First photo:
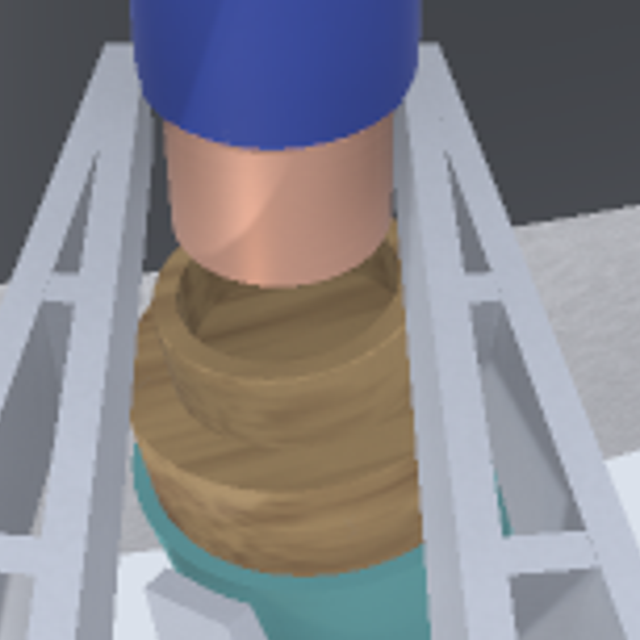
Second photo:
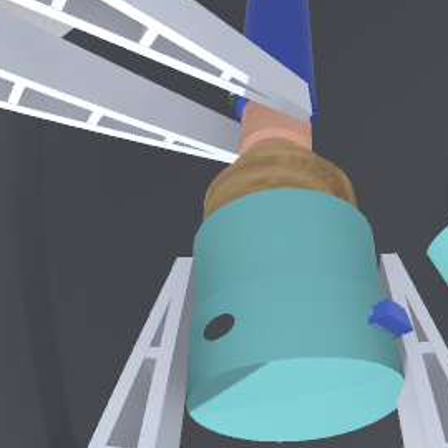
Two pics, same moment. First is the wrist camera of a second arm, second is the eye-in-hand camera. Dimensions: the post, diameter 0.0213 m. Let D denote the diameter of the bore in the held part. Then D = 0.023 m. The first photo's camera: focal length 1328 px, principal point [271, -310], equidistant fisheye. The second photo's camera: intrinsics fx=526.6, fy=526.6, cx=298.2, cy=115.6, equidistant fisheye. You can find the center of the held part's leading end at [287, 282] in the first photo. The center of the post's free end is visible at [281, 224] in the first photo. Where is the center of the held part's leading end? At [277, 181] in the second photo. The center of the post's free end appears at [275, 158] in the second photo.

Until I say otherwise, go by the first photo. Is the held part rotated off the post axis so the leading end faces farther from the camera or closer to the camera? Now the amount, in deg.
farther, 2°

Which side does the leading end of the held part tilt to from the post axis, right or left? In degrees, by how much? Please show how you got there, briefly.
Leading end at [287, 282]
50 mm back along its center line: [348, 556]
If it were straight, that would be at [295, 551]
The difference has a component of 53.2 px right
At about 8.06 px/mm, that's 53.2 / 8.06 = 6.6 mm
Its rear end leans asin(6.6 / 50) = 8° that way, so its leading end points left
So: left, 8°

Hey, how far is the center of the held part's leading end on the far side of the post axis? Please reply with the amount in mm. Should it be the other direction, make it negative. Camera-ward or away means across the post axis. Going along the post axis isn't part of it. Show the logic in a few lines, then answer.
The first photo: leading end at [287, 282], post at [281, 224]
The second photo: leading end at [277, 181], post at [275, 158]
Let g be the gap along the axis, d the offset away from the first photo's camera, and s the offset to the right in the first photo
s ≈ 0.4 mm
In the first photo it looks 6.0 mm out along the axis: 0.75 g - 0.67 d = 6.0
In the second photo it looks 6.3 mm out along the axis: 0.74 g + 0.41 d - 0.54 s = 6.3
Solving: g = 8.5 mm, d = 0.6 mm
So: 0.6
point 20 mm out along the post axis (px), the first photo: [286, 359]
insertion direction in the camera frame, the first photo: [-0.03, -0.95, -0.32]
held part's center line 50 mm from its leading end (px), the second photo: [291, 341]
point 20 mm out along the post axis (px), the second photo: [275, 215]
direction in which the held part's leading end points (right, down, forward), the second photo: [-0.09, -0.59, 0.81]
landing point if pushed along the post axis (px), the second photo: [277, 158]
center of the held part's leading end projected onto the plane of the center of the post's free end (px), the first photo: [285, 221]
